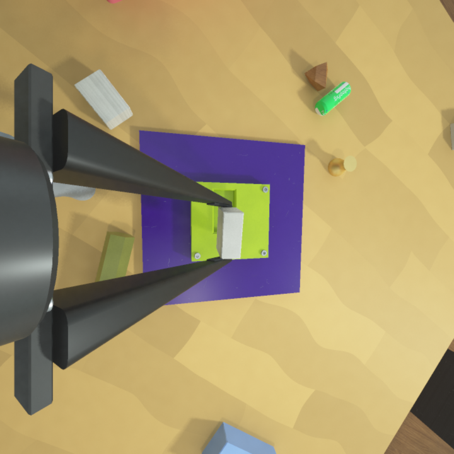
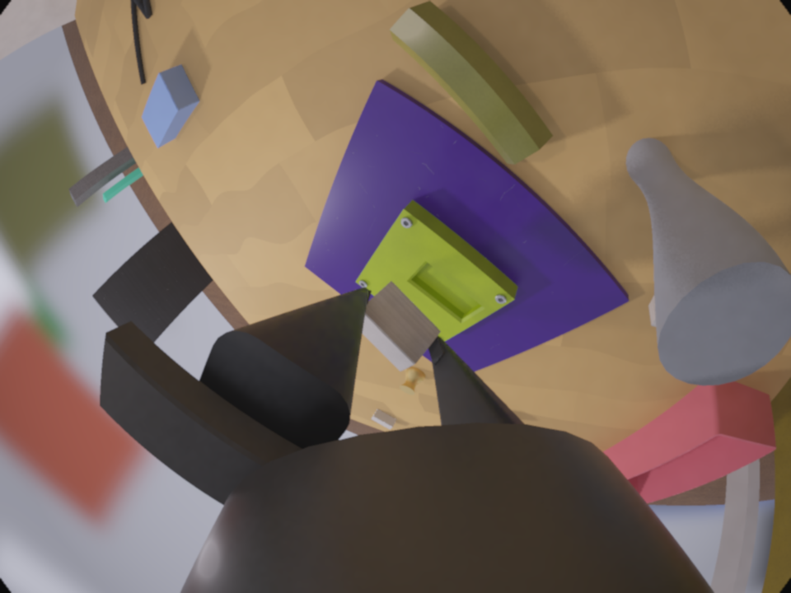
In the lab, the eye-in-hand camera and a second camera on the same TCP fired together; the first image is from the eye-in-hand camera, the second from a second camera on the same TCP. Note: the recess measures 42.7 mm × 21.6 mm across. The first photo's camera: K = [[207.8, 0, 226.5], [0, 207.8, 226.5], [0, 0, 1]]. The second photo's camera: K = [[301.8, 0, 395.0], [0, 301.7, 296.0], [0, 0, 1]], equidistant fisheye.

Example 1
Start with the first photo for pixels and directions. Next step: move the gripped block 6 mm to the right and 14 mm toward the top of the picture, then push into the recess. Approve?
Not yet. Swing the gripped block's tail end 2 degrees to the right and 10 degrees toward the top of the picture, pivoting on its leading end. Then make that move, and slide it straight in.
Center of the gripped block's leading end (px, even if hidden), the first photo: [225, 227]
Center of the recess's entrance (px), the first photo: [224, 211]
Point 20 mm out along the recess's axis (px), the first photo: [229, 211]
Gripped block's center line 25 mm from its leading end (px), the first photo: [232, 236]
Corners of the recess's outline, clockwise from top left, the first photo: [214, 189], [235, 190], [234, 231], [213, 232]
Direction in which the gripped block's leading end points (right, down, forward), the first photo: [-0.19, -0.25, 0.95]
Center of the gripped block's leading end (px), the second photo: [409, 311]
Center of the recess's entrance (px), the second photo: [444, 294]
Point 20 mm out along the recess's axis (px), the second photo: [432, 317]
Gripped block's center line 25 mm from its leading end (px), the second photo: [382, 341]
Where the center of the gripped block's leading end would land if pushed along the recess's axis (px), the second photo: [431, 275]
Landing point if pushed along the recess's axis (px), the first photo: [219, 225]
